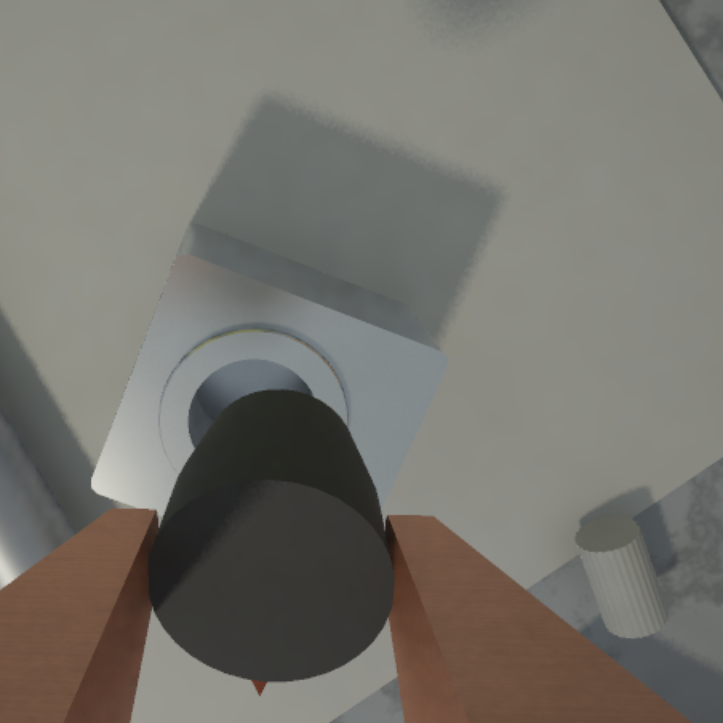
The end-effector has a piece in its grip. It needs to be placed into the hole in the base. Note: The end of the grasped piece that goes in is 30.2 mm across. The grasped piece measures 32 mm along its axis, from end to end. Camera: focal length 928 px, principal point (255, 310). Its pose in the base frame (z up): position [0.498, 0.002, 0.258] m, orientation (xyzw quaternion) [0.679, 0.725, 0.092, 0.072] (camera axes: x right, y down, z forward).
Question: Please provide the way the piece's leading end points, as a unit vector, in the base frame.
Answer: [-0.16, 0.07, -0.98]
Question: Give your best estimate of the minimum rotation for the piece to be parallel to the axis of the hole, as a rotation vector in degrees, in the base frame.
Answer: [-4, -9, 0]
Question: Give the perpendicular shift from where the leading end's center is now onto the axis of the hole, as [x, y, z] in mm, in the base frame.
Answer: [18.8, -1.6, 0.0]
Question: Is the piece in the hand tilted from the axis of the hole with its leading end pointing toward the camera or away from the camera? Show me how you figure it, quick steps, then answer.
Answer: Leading end at (279, 456)
30 mm back along its center line: (270, 577)
If it were straight, that would be at (290, 545)
The difference has a component of 32.1 px away from the camera
At about 7.03 px/mm, that's 32.1 / 7.03 = 4.6 mm
Its tail end leans asin(4.6 / 30) = 9° that way, so its leading end points toward the camera
Final answer: toward
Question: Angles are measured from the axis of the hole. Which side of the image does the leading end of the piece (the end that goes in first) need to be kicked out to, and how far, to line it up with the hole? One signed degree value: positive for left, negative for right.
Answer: 5°
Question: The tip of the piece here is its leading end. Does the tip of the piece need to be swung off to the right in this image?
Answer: No.
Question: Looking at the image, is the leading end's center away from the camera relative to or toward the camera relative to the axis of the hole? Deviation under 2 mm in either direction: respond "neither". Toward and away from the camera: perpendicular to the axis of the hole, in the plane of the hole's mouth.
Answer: toward
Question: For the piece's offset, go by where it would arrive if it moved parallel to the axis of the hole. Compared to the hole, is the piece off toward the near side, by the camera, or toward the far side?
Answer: Toward the near side, 18.4 mm.
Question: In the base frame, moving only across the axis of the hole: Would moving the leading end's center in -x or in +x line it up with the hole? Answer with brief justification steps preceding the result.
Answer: Move right ≈ -4.3 mm, along [-0.15, 0.99, 0.00]
Move away from the camera ≈ 18.4 mm, along [0.99, 0.15, 0.00]
x: -4.3 × -0.15 + 18.4 × 0.99 = 18.9 mm
Final answer: +x
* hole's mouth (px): (253, 422)
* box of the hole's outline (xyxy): [188, 359, 319, 483]
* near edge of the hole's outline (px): (248, 359)
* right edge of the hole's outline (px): (319, 416)
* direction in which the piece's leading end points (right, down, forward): [0.06, -0.38, 0.92]
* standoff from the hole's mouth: 66.4 mm
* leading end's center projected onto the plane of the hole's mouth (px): (266, 345)
